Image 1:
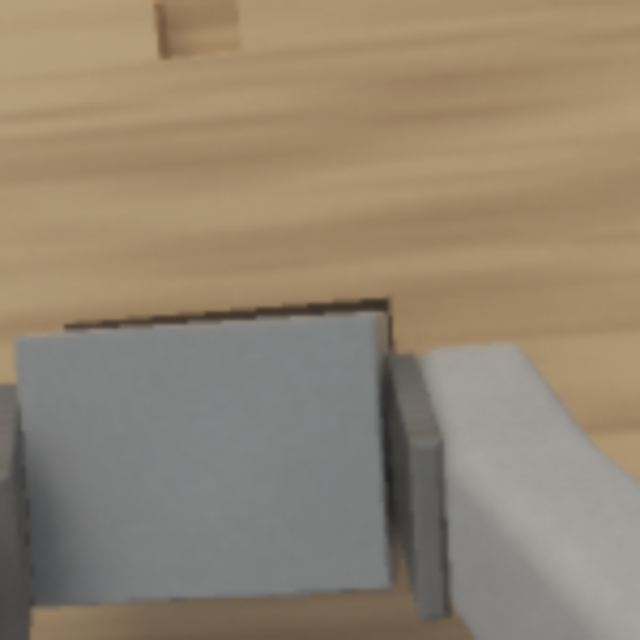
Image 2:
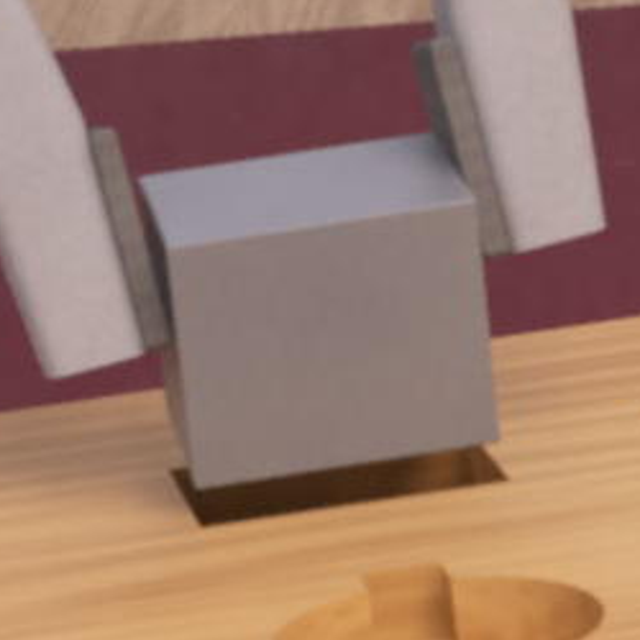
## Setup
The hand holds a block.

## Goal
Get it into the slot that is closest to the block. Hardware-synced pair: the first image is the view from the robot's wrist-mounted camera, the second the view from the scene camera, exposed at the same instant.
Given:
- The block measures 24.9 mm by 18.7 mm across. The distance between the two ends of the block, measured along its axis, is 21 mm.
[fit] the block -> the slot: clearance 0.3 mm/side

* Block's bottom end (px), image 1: [231, 443]
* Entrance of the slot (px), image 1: [237, 433]
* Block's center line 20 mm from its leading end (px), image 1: [202, 462]
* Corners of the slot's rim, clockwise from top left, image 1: [63, 324], [389, 297], [412, 543], [88, 566]
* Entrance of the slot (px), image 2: [336, 475]
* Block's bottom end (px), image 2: [330, 427]
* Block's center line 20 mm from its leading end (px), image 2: [304, 198]
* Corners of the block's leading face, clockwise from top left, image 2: [166, 411], [458, 366], [500, 443], [196, 491]
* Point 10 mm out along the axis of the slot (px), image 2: [322, 358]
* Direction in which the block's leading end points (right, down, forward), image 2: [0.12, 0.92, 0.36]
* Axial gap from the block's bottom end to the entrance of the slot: 4.1 mm
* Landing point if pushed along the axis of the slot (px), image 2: [335, 474]
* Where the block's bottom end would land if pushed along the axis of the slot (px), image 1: [237, 433]
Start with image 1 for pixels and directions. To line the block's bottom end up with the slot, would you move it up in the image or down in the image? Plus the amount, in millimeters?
0.0 mm
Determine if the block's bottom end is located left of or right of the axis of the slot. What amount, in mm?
0.0 mm
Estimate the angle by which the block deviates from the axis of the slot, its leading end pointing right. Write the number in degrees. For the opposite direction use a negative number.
0
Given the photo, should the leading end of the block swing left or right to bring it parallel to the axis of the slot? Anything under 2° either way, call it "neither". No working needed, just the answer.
neither
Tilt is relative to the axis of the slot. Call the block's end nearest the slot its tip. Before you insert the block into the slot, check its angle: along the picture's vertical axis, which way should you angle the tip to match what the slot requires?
Up
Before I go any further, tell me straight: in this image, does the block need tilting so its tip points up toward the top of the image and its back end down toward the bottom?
Yes
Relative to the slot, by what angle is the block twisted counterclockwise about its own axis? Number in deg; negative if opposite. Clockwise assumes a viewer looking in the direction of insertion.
-1
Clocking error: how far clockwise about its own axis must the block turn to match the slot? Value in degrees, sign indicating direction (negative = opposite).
-1
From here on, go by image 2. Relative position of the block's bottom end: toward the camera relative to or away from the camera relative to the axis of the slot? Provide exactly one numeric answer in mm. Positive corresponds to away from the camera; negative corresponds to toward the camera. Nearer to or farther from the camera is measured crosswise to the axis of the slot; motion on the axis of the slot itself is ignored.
0.0
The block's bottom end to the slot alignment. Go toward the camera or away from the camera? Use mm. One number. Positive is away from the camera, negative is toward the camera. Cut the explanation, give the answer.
0.0
